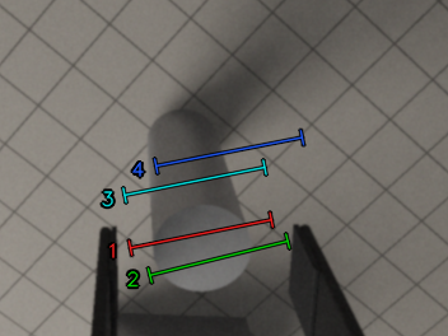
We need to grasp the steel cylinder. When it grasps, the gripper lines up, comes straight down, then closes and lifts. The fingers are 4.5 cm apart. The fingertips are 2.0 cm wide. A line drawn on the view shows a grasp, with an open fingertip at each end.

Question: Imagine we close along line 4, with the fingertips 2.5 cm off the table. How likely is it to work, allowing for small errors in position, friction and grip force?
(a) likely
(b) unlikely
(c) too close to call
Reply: b
